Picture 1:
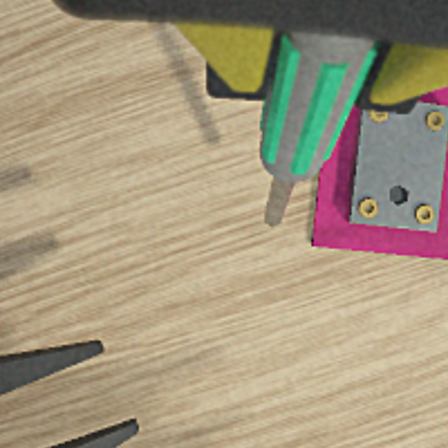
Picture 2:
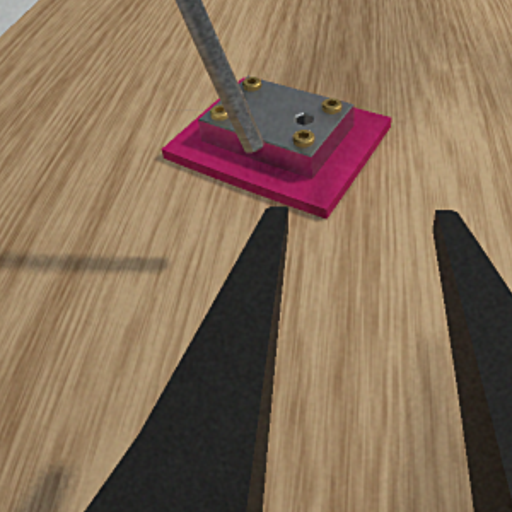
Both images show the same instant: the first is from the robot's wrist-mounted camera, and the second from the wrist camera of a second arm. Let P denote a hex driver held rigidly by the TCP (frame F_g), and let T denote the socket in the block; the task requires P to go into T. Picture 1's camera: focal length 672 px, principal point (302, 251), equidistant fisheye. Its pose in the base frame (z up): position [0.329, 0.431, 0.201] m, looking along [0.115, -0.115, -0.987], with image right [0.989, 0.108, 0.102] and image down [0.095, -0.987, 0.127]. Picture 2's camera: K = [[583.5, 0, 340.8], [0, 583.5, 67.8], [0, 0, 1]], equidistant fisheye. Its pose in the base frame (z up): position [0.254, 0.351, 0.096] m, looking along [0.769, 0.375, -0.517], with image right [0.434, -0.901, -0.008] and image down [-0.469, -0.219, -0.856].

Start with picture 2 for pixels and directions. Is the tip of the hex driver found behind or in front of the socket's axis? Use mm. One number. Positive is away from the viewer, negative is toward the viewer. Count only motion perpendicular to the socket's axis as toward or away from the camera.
-40.7
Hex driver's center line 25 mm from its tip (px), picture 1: (280, 191)
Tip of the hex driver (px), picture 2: (255, 147)
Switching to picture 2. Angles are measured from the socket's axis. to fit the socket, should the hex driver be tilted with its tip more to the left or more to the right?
left
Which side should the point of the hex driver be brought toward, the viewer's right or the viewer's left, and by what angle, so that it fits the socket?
The viewer's left, 17°
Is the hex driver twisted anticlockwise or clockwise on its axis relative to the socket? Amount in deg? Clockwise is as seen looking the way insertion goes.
Can't tell exactly from this view: somewhere between 15° clockwise and 17° anticlockwise. A closer look or another angle would help.
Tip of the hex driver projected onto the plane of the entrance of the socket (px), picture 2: (263, 212)
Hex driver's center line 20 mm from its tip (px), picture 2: (221, 75)
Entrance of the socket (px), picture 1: (399, 194)
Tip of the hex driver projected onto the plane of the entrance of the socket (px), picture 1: (268, 213)
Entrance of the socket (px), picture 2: (304, 118)
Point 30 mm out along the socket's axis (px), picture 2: (300, 35)
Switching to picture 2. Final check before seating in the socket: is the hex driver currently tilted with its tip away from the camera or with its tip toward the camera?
It is tilted with its tip 11° toward the camera.
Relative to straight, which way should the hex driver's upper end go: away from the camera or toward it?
Its upper end should go toward the camera.
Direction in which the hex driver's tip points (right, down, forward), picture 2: [0.33, 0.87, 0.36]
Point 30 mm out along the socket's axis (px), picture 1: (424, 199)
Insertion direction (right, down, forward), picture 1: [-0.10, -0.13, 0.99]
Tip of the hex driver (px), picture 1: (272, 218)
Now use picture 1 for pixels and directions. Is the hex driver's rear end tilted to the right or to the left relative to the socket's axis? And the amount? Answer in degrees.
2° right
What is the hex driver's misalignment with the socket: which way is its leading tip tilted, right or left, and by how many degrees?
Left, 2 degrees
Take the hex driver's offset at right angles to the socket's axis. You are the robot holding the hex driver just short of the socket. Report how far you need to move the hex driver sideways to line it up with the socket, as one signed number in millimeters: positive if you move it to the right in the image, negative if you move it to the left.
+42.7 mm
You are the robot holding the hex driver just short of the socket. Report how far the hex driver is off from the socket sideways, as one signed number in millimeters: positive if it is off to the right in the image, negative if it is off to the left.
-42.7 mm
